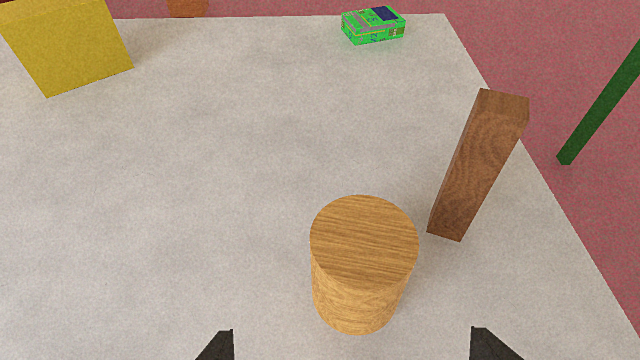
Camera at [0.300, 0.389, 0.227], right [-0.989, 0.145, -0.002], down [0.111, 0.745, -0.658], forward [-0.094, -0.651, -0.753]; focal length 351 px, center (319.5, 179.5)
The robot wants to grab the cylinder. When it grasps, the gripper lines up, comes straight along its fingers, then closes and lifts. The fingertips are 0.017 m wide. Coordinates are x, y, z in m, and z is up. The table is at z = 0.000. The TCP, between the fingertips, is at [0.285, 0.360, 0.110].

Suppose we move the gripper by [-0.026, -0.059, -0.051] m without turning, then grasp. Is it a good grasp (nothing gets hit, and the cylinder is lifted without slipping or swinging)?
Yes
